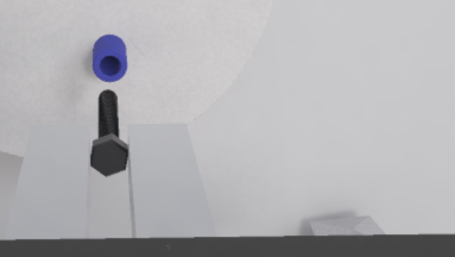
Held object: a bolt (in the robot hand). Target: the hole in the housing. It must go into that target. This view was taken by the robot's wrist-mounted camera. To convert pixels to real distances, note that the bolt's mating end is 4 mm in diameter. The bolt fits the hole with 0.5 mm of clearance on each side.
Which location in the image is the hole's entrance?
x=110, y=66
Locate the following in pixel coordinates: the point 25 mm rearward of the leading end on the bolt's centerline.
x=109, y=152
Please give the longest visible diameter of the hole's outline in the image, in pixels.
21 px
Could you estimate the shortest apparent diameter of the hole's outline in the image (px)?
20 px
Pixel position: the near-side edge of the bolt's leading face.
x=107, y=89
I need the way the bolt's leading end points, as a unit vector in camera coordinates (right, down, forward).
[0.00, -0.31, 0.95]
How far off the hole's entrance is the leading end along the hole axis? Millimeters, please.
25 mm
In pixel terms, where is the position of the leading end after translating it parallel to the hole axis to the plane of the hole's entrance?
x=107, y=60
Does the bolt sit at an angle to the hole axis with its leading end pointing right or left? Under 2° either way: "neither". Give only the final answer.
neither
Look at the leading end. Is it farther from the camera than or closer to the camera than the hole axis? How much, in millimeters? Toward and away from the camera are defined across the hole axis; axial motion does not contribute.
Closer, 1 mm
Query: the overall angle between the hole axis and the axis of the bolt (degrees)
1°
